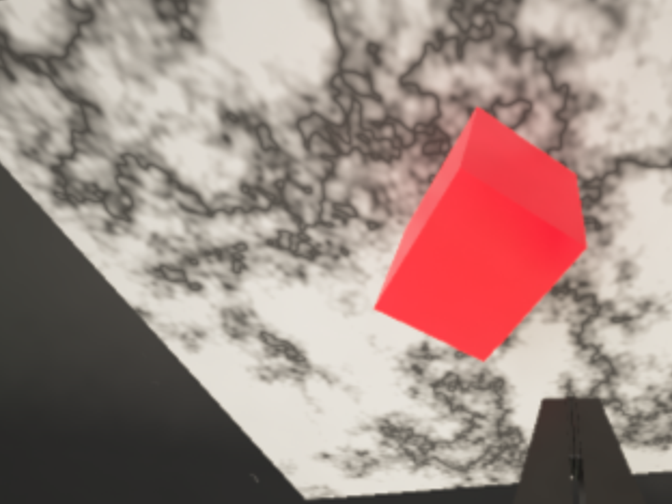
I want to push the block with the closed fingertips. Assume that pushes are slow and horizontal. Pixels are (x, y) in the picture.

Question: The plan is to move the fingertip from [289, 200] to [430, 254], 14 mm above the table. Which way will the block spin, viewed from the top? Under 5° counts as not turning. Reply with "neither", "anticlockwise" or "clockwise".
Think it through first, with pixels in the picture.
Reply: In the picture, it goes mostly right.
The center of mass is at [480, 237]. Projected to the push's height, it's at [483, 221].
The push's line passes below the center of mass.
Pushing right, below the center of mass, turns it counterclockwise.
Answer: anticlockwise
